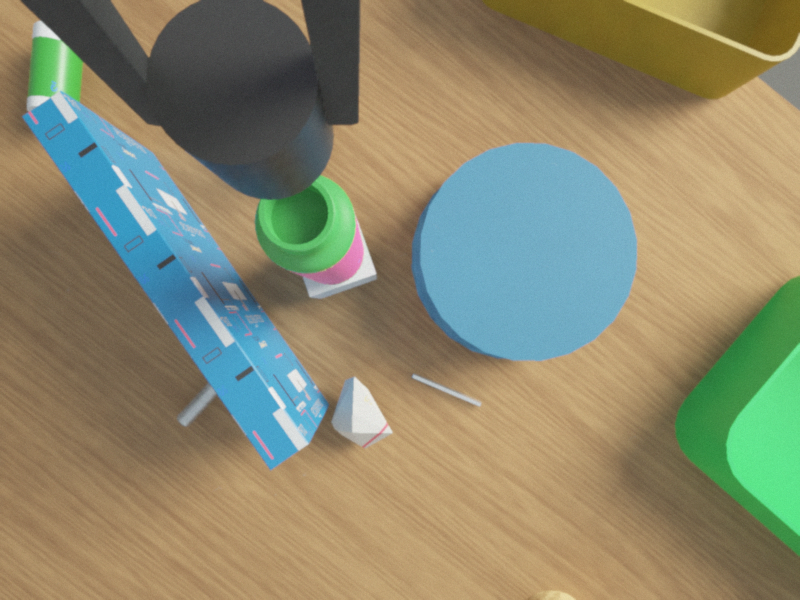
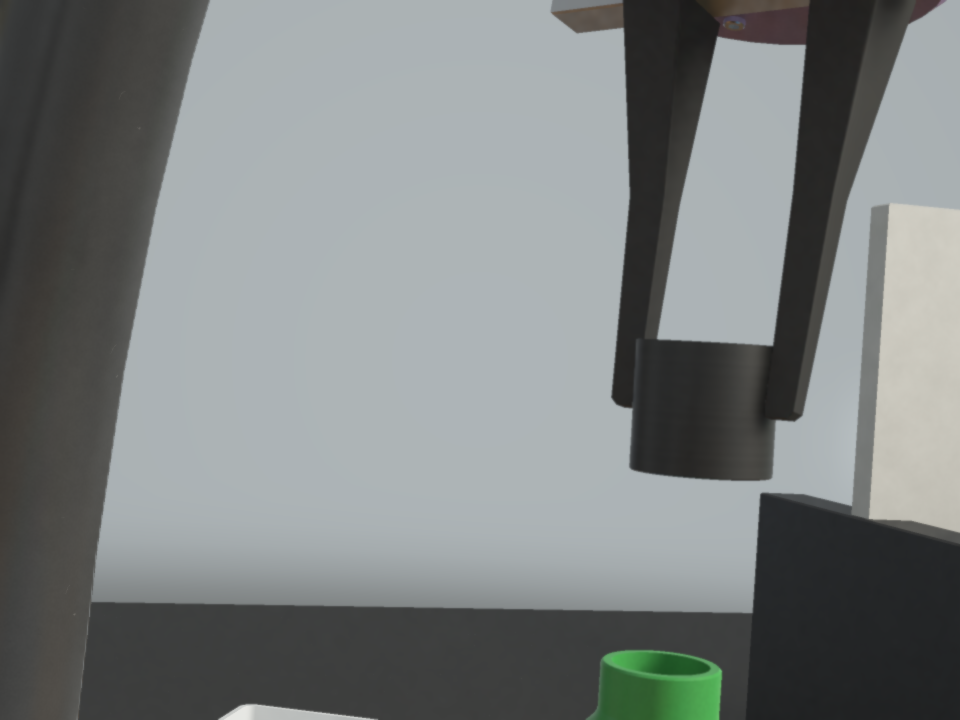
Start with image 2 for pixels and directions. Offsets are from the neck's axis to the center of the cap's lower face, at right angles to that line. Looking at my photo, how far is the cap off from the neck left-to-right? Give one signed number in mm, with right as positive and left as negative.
+5.3 mm
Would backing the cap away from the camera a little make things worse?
Yes
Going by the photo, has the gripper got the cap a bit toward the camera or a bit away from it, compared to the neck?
A bit away from the camera, 8.0 mm.
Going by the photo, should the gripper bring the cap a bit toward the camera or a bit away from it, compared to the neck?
A bit toward the camera, 8.0 mm.
